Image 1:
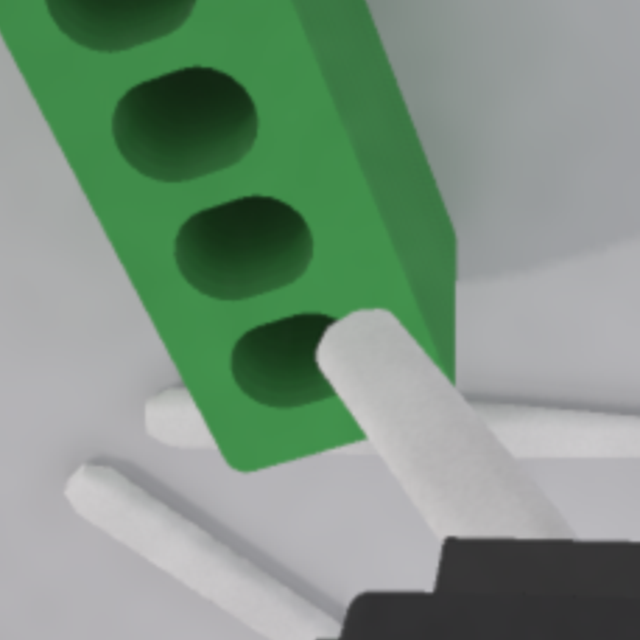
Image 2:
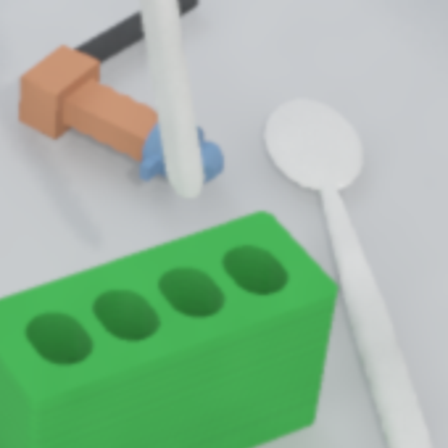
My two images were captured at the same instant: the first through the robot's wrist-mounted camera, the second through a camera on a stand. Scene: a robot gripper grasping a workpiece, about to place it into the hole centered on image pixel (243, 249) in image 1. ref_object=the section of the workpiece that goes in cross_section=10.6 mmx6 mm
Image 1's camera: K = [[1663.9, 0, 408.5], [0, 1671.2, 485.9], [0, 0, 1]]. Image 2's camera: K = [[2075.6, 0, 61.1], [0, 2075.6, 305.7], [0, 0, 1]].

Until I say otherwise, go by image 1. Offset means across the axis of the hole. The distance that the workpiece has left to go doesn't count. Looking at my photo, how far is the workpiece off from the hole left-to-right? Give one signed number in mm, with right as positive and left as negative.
+14.2 mm
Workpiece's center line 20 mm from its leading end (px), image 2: (175, 114)
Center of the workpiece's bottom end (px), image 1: (348, 331)
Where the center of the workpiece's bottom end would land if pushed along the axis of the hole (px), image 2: (182, 251)
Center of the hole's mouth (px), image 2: (191, 292)
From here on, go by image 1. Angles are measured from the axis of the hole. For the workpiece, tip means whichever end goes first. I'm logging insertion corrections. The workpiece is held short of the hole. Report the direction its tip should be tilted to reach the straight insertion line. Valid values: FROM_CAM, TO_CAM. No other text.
TO_CAM
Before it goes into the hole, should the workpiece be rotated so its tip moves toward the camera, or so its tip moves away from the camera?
It should be rotated so its tip moves toward the camera.
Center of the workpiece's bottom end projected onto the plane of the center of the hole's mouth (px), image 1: (356, 254)
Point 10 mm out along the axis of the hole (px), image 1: (235, 289)
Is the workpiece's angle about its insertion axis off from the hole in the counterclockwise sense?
Yes.
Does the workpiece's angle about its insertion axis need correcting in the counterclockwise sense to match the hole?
No.
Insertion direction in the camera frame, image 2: [-0.04, 0.73, 0.68]
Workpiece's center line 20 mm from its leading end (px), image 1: (400, 398)
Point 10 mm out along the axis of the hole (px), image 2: (195, 260)
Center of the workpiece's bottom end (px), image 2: (188, 193)
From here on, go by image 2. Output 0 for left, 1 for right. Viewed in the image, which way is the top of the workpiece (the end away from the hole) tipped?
0
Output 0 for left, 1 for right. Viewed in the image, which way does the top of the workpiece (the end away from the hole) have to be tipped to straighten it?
1
